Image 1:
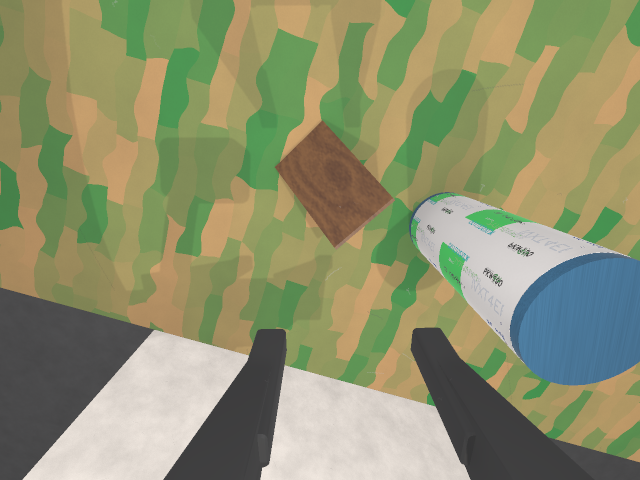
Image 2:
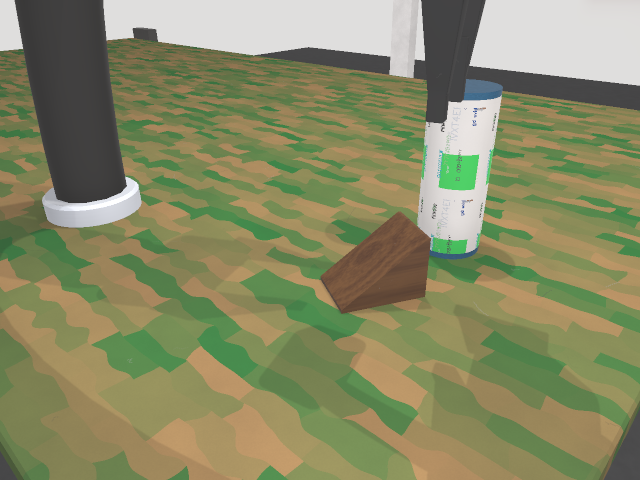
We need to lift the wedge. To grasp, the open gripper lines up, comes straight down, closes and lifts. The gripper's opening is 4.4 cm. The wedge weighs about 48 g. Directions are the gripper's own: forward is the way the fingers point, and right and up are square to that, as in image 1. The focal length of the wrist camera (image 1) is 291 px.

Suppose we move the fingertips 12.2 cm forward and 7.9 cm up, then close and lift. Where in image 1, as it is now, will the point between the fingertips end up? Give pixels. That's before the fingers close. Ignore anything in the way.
(334, 121)

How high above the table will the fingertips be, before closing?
1.4 cm

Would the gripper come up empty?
Yes
